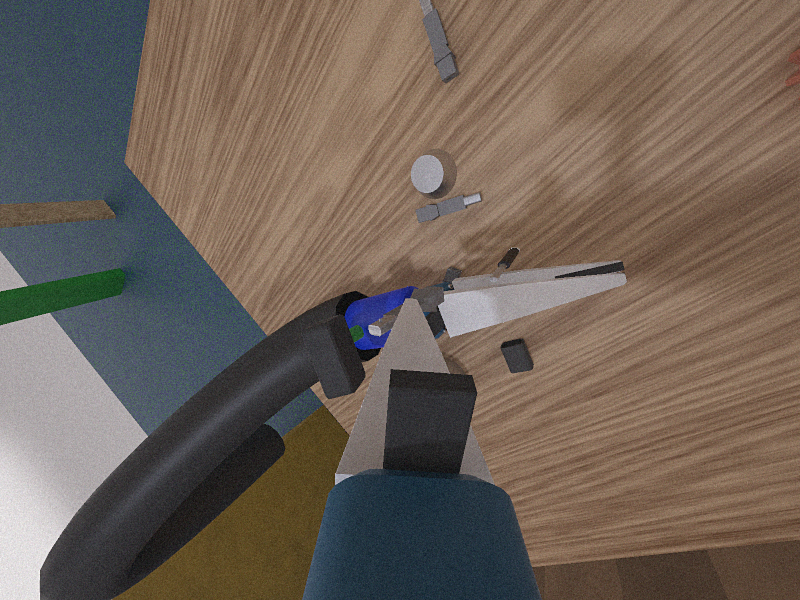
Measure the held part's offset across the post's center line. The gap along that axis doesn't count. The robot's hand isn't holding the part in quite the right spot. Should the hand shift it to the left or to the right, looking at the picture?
It should shift it to the right.
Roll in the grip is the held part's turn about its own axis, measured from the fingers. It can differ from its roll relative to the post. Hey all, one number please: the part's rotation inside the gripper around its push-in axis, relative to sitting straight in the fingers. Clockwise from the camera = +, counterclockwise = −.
-13°
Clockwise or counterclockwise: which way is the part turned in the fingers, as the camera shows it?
counterclockwise
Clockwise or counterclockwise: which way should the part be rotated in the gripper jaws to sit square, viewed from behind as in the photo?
Clockwise
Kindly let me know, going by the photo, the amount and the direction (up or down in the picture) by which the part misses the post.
Down, 11.8 mm
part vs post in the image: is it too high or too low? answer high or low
low
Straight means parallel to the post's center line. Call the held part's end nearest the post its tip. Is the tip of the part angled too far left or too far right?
Too far right
